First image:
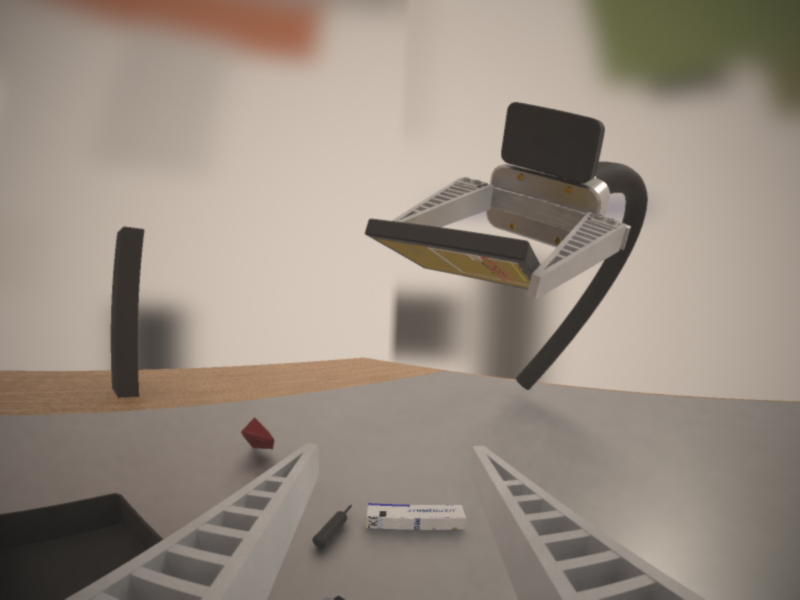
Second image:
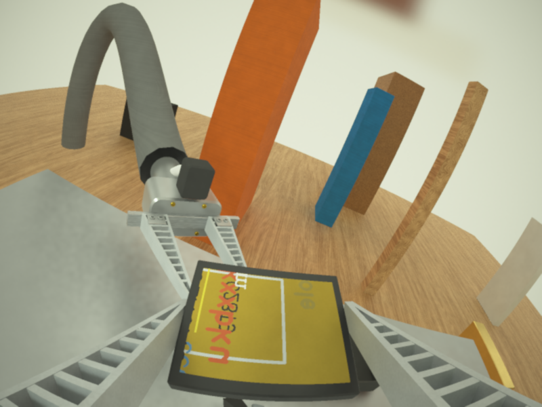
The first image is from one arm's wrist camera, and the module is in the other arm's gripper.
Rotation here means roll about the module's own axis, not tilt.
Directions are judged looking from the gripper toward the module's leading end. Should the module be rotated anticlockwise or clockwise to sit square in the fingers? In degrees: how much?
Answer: anticlockwise, 8°
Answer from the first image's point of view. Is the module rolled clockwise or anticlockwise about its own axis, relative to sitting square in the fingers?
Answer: anticlockwise
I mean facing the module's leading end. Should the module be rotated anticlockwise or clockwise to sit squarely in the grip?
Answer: clockwise
